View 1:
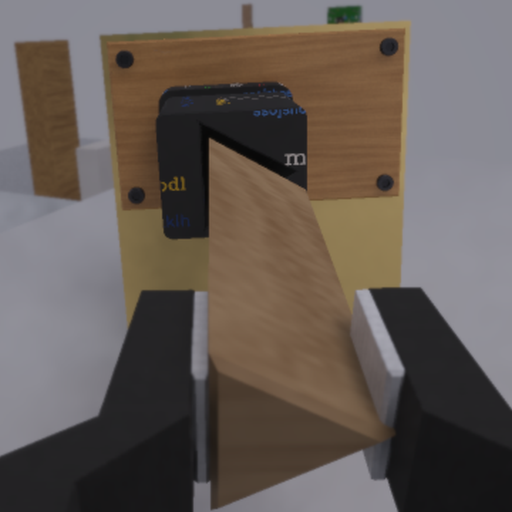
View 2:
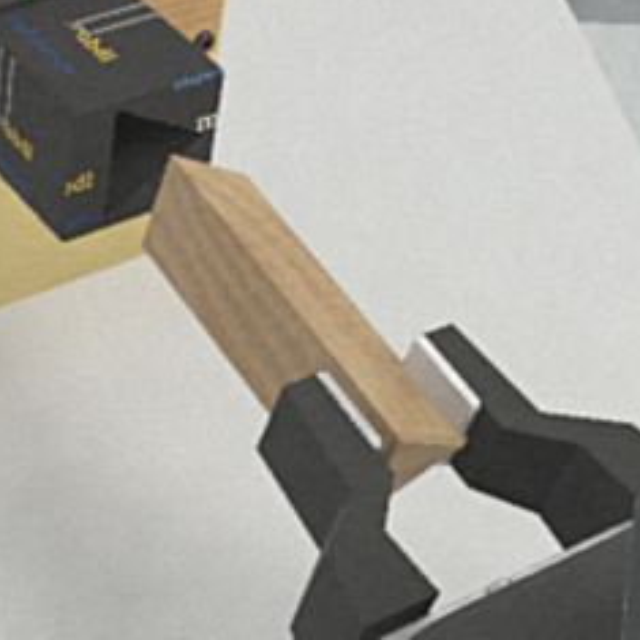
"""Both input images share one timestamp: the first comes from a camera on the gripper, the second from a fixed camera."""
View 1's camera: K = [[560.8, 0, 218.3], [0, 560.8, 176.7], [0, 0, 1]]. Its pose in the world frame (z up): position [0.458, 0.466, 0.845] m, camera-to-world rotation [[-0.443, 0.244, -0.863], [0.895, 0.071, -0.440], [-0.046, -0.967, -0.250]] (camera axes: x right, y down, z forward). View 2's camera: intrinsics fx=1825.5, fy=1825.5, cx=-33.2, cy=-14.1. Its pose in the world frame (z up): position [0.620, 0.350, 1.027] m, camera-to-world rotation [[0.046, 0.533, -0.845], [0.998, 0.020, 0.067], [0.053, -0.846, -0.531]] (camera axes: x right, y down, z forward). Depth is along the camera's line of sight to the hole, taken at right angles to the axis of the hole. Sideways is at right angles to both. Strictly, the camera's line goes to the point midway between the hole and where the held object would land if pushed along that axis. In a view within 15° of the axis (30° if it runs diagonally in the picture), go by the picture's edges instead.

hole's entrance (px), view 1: (233, 175)
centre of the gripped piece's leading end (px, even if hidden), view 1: (241, 188)
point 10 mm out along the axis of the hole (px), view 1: (235, 186)
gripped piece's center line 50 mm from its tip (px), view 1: (259, 334)
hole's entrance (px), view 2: (143, 156)
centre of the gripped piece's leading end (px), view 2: (183, 188)
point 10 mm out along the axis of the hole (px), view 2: (173, 184)
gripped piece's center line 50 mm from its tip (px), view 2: (340, 385)
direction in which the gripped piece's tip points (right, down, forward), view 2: [-0.47, -0.62, 0.63]
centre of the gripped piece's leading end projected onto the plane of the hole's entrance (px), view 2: (147, 154)
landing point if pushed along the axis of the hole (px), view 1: (238, 175)

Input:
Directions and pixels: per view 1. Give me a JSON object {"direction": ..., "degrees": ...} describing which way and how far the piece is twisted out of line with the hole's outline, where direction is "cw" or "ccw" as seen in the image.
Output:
{"direction": "cw", "degrees": 2}

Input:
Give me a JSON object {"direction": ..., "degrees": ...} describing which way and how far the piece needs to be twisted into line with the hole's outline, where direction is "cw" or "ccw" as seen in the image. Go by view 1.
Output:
{"direction": "ccw", "degrees": 2}

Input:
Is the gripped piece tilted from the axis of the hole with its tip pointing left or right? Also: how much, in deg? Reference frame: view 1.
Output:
right, 1 degree

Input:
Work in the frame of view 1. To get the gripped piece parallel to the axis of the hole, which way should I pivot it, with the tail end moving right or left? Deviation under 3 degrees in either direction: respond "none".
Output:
none

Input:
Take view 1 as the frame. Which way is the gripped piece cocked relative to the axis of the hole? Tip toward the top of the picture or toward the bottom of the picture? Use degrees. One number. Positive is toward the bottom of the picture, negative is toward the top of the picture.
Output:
-9

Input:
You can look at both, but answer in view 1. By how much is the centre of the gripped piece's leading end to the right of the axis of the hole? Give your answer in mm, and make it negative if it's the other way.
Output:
1.1

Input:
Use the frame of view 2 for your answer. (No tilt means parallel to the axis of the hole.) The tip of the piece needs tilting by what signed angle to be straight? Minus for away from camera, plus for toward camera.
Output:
-6°

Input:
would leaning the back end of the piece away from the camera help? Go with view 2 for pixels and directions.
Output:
no
